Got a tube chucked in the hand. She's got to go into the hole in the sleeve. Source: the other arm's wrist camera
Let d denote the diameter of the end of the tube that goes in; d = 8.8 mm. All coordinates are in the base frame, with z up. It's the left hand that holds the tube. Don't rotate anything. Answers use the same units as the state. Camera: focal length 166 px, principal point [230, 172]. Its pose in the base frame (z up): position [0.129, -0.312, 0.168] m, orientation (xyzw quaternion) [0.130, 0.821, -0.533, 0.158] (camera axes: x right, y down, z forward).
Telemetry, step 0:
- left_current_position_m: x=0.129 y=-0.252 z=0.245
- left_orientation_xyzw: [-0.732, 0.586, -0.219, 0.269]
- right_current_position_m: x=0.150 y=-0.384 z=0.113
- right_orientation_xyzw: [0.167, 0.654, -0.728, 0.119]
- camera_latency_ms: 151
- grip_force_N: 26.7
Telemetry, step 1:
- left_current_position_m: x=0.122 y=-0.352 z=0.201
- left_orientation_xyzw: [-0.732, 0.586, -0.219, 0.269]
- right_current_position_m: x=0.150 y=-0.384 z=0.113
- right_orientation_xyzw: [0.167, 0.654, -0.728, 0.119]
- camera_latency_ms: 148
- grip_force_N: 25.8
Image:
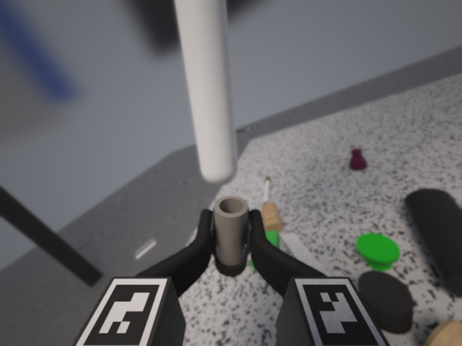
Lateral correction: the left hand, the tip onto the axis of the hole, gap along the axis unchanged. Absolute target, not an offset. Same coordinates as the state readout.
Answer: x=0.118 y=-0.377 z=0.201
